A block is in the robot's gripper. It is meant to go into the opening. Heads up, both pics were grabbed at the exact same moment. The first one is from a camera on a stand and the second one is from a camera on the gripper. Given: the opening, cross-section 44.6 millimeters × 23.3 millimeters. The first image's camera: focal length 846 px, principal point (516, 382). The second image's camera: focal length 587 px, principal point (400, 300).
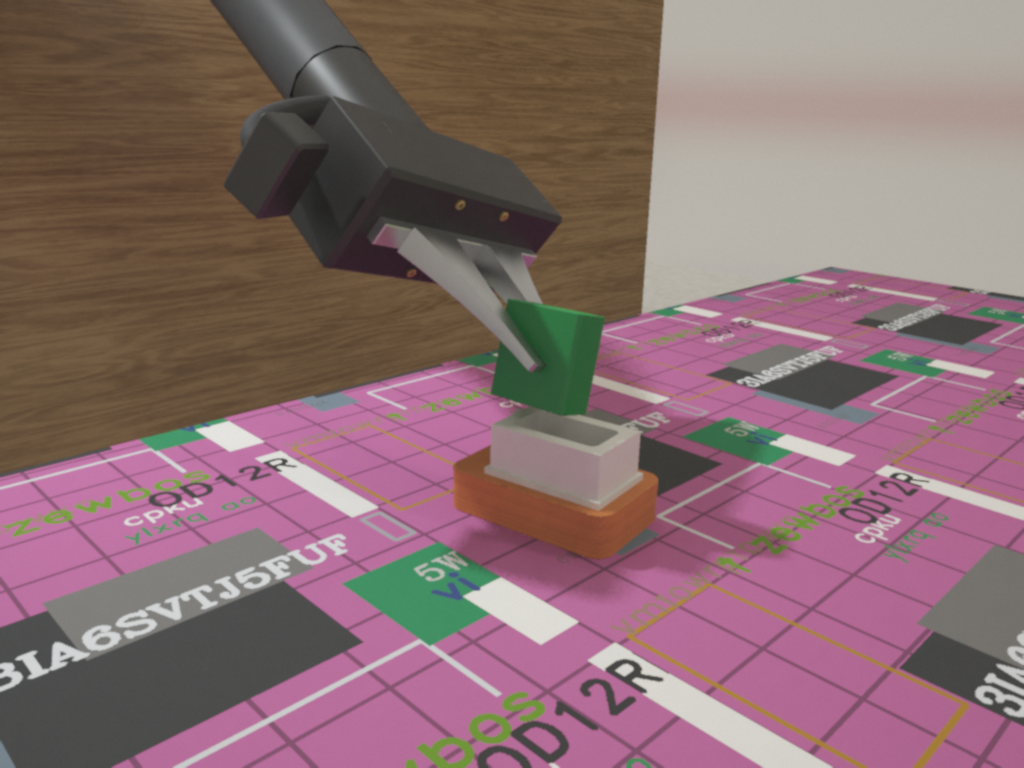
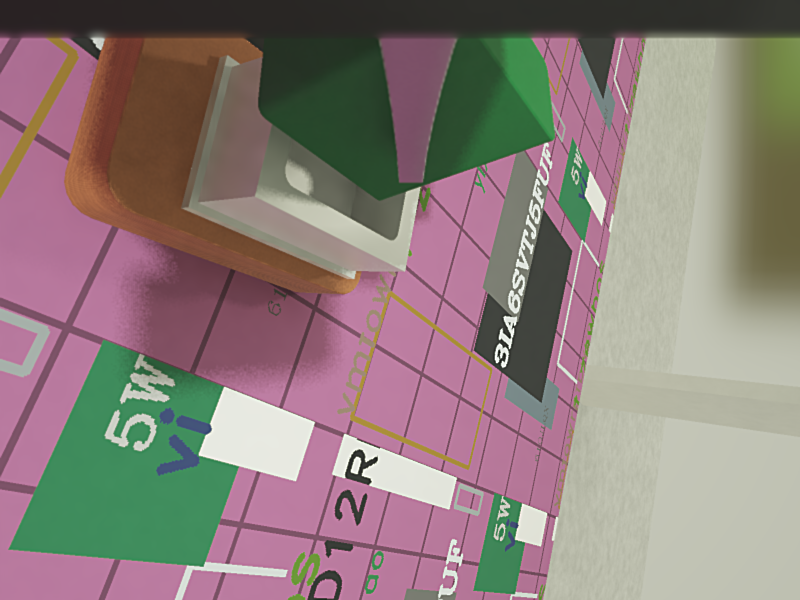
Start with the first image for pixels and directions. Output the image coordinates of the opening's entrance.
(565, 427)
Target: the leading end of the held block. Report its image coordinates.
(537, 404)
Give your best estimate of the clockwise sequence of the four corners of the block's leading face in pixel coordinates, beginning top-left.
(488, 393), (515, 393), (588, 414), (562, 416)
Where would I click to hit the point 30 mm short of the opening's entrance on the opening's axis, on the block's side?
(568, 364)
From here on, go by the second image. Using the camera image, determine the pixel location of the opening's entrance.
(354, 173)
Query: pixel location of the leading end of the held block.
(328, 124)
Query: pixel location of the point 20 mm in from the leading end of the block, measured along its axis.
(400, 92)
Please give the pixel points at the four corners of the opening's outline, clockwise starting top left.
(303, 87), (410, 168), (396, 244), (282, 181)
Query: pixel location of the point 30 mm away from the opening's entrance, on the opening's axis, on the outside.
(453, 161)
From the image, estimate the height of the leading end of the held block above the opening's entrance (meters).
0.0063 m
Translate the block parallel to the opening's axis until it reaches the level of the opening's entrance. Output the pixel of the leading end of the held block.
(309, 128)
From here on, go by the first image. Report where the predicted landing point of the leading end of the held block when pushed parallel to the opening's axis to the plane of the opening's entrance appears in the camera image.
(537, 416)
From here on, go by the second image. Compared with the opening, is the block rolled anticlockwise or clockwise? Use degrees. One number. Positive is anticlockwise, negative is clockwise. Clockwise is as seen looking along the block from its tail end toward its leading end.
-3
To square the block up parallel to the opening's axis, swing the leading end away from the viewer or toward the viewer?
away
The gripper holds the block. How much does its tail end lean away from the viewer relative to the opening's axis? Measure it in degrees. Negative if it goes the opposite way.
9
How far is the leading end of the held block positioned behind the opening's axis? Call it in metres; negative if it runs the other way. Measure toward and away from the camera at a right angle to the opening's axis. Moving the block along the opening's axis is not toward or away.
-0.0134
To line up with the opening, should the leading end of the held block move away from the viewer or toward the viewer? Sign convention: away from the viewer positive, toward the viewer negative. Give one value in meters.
0.0134
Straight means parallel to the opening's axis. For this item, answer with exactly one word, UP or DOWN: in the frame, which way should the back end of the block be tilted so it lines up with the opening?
DOWN
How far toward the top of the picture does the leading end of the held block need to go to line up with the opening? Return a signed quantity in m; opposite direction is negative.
-0.0124
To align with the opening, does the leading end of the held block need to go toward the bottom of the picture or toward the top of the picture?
down
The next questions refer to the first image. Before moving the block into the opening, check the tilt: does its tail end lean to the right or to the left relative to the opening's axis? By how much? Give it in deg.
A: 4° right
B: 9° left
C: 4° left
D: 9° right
D
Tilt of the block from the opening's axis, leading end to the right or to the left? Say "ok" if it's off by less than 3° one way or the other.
left
